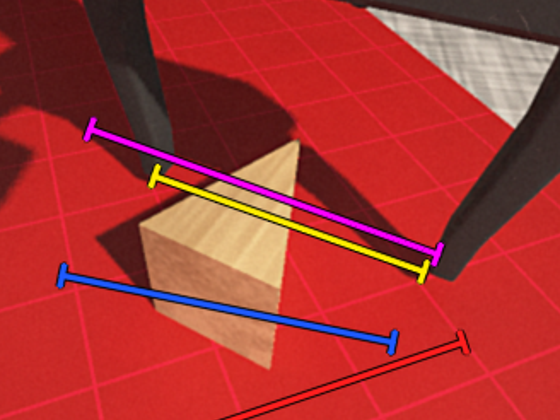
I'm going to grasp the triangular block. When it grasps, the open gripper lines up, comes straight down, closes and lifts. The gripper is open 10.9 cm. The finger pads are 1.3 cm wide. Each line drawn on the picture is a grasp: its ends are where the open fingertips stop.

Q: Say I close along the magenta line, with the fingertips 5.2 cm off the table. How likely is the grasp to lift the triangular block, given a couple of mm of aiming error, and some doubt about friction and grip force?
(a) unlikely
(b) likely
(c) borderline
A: a
